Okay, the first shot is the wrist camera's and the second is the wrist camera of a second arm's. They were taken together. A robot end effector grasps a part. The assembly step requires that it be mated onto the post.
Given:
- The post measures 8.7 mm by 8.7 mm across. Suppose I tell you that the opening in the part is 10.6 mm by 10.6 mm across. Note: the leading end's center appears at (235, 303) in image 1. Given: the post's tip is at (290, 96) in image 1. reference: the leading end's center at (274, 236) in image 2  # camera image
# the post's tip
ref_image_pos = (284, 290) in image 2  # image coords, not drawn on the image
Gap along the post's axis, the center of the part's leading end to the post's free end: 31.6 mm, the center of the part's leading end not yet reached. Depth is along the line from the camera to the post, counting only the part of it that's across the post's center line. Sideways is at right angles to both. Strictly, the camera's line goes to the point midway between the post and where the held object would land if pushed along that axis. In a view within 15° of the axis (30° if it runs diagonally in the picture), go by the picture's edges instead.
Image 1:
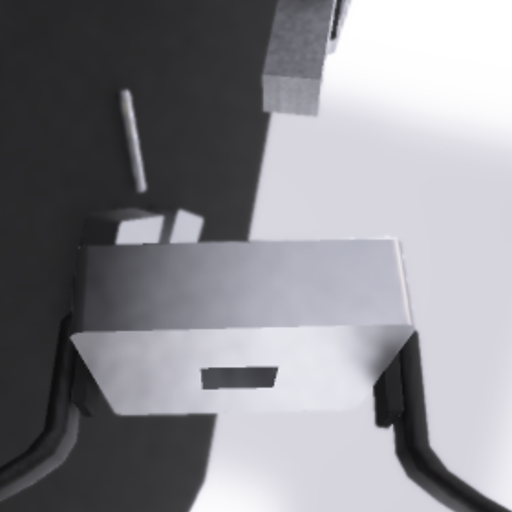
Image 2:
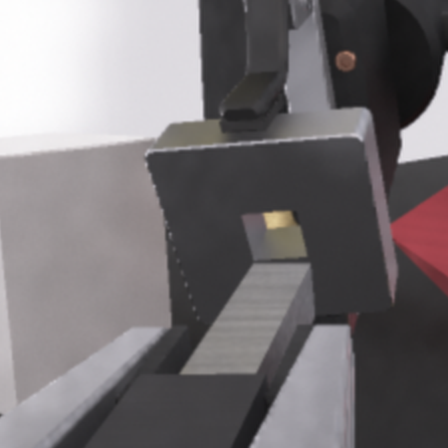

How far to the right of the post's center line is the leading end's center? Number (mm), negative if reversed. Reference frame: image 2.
-6.1
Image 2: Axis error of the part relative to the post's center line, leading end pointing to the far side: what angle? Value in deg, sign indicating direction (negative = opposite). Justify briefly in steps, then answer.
Leading end at (274, 236)
10 mm back along its center line: (285, 208)
If it were straight, that would be at (286, 218)
The difference has a component of 8.3 px to the near side
At about 4.56 px/mm, that's 8.3 / 4.56 = 1.8 mm
Its rear end leans asin(1.8 / 10) = 10° that way, so its leading end points to the far side
=> 10
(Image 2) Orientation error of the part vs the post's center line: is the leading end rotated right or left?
right
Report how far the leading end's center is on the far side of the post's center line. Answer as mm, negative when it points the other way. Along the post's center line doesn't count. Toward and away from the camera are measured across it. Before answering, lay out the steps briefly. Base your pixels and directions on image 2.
Image 2: leading end at (274, 236), post at (284, 290)
Image 1: leading end at (235, 303), post at (290, 96)
Let g be the gap along the axis, d the offset away from image 2's camera, and s the offset to the right in image 2
s ≈ -6.1 mm
In image 2 it looks 8.3 mm out along the axis: 0.48 g - 0.88 d - 0.04 s = 8.3
In image 1 it looks 30.7 mm out along the axis: 0.78 g + 0.39 d - 0.49 s = 30.7
Solving: g = 31.5 mm, d = 8.0 mm
=> 8.0
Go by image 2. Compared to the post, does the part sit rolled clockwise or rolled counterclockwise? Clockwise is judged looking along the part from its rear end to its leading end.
clockwise
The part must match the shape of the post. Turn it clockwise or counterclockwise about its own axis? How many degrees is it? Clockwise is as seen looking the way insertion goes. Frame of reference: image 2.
counterclockwise, 4°
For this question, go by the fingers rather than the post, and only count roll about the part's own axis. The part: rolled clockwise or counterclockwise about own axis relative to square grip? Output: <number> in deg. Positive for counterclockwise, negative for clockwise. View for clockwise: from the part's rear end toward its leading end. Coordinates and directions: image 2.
-1
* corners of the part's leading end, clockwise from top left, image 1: (73, 244), (404, 235), (348, 345), (118, 350)
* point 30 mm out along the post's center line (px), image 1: (258, 270)
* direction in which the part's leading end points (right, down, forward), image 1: [-0.02, -0.90, 0.43]
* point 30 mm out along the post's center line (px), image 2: (321, 221)
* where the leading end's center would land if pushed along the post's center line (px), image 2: (224, 311)
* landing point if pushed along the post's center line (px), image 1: (269, 131)
